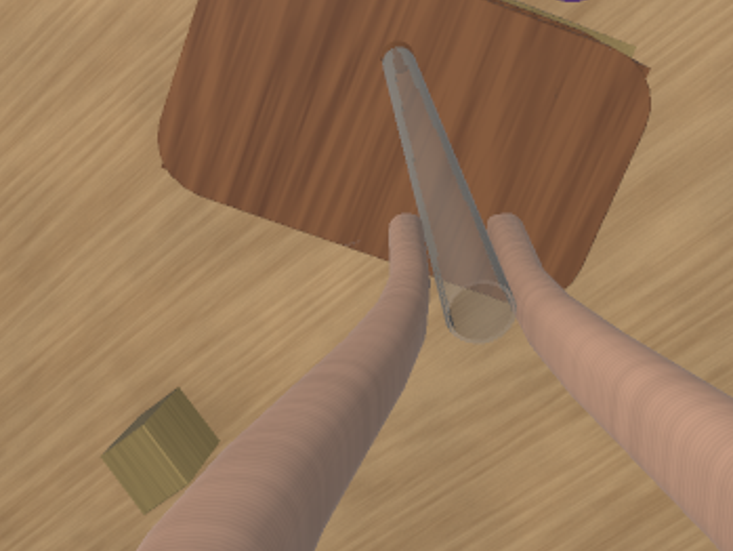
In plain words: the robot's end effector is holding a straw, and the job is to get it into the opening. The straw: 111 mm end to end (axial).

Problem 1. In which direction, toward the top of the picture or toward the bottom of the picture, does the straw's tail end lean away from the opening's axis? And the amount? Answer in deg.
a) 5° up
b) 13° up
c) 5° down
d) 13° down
c
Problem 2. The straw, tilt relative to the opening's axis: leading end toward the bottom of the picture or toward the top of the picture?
Up
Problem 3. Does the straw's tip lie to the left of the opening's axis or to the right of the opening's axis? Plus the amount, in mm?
0.0 mm
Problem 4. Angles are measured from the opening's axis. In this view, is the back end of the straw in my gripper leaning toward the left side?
No
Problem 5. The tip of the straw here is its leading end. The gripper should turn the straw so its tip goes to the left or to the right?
So the tip goes to the right.
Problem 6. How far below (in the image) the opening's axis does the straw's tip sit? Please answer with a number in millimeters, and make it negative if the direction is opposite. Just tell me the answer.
-1.5
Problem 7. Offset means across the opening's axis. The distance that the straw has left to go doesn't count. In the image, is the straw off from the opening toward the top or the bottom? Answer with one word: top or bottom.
top
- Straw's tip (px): (399, 63)
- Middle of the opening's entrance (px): (397, 57)
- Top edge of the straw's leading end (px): (399, 47)
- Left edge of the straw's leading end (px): (382, 63)
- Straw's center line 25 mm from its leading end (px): (408, 92)
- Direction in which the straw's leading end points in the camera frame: [-0.07, -0.28, 0.96]
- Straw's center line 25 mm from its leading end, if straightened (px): (401, 83)
